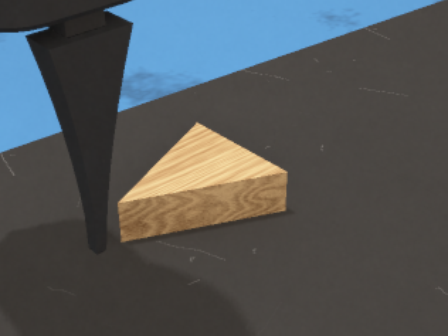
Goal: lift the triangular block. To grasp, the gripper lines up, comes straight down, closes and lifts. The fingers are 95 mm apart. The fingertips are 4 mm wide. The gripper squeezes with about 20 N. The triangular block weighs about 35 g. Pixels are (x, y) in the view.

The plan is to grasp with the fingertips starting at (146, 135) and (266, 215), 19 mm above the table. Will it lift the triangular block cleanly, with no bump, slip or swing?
Yes
